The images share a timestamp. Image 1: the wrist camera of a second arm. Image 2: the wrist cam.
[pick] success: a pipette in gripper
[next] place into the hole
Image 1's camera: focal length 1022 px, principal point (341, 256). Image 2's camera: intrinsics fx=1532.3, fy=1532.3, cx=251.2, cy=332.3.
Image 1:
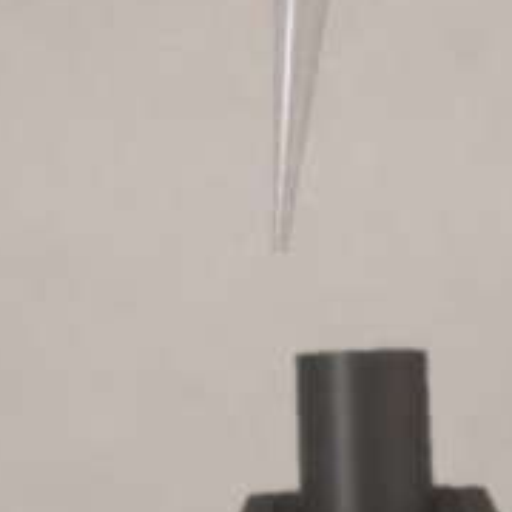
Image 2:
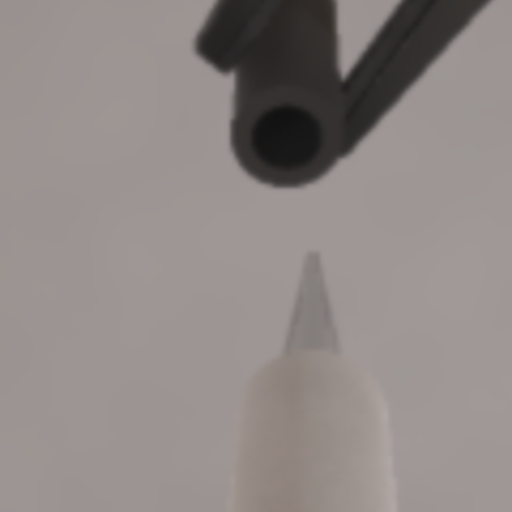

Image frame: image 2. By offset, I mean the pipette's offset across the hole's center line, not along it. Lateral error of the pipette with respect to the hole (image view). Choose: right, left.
Right
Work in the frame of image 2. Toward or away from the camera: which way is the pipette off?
Away from the camera
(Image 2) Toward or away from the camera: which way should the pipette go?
Toward the camera
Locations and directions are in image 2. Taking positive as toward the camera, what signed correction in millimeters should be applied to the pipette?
+10.0 mm
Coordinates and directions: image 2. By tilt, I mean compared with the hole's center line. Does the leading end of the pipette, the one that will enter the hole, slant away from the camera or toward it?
away
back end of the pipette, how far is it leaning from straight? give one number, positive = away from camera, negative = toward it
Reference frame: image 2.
-10°
